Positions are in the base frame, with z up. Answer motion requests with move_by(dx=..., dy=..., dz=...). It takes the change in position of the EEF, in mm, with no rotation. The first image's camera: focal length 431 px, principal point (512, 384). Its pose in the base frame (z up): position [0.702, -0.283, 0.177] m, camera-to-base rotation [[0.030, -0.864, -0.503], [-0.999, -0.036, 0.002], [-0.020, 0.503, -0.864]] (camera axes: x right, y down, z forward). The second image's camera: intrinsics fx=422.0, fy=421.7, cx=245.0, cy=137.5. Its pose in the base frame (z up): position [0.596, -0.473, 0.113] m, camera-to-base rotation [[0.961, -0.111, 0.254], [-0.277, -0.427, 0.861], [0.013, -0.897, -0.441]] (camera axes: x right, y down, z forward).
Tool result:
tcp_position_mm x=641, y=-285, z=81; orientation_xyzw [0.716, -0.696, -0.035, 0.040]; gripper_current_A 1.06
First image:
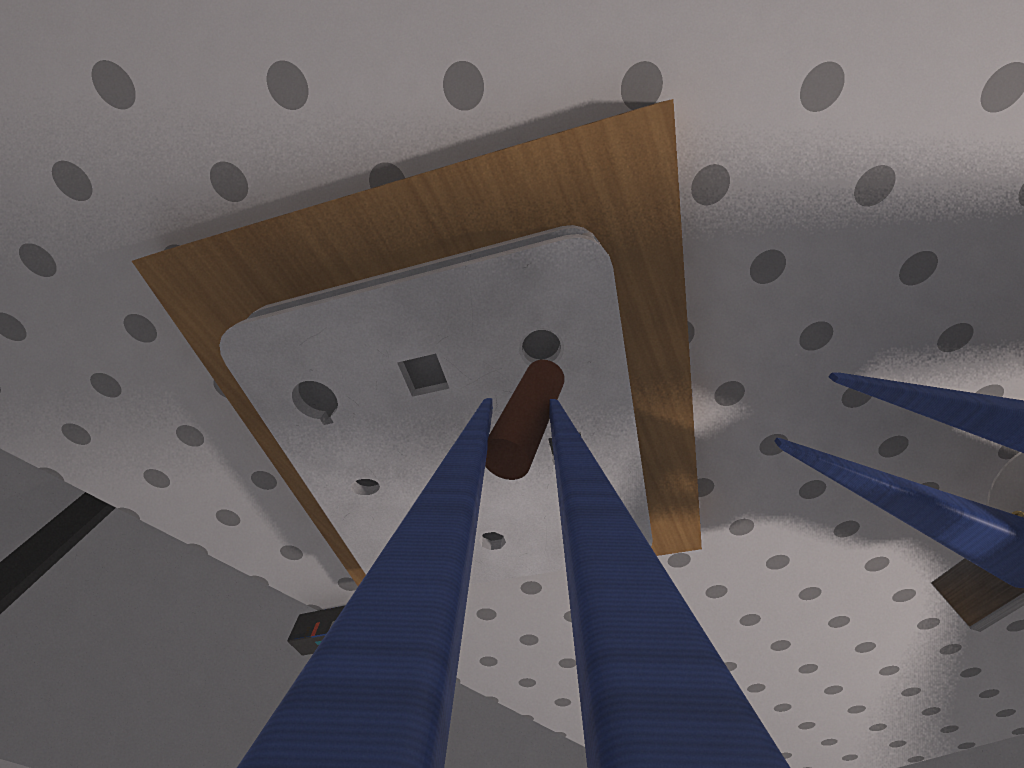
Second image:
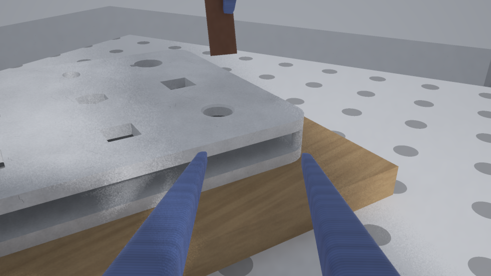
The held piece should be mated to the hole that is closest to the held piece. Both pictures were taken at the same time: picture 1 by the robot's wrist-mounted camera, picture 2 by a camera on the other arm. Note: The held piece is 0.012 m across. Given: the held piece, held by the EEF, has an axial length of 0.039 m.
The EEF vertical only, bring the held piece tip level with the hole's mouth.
move_by(dx=0, dy=0, dz=-26)
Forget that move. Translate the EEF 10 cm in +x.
move_by(dx=100, dy=0, dz=0)
